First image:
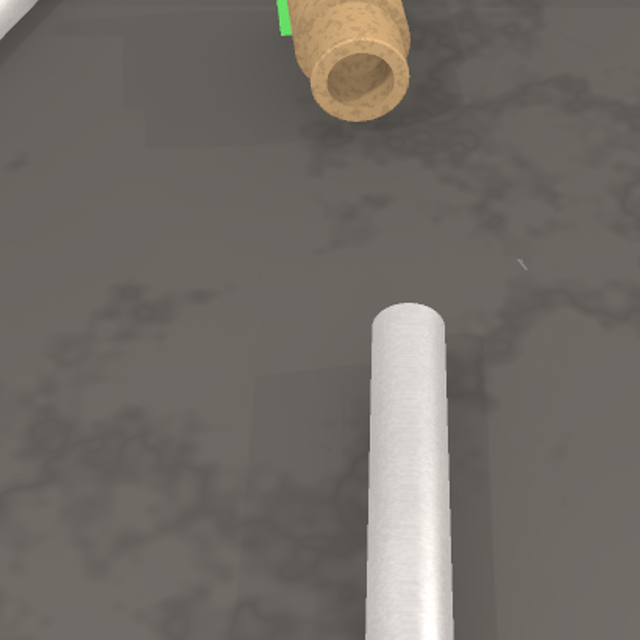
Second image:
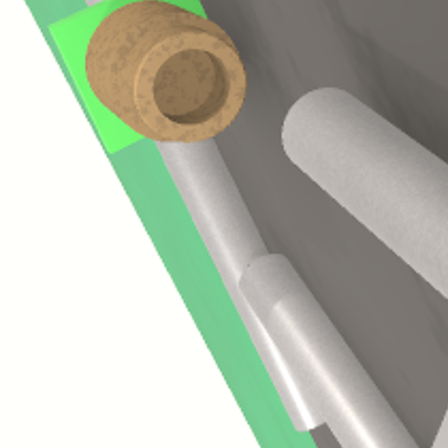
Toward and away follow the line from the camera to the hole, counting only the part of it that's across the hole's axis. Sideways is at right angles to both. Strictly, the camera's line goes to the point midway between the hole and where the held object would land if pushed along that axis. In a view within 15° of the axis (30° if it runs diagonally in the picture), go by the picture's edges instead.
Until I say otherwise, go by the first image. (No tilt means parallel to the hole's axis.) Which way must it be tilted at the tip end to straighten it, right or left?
left

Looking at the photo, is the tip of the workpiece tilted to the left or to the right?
To the right.

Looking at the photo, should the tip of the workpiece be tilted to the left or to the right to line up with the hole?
To the left.

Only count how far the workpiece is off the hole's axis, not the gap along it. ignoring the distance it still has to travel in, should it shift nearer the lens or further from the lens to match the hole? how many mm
nearer the lens, 5.2 mm
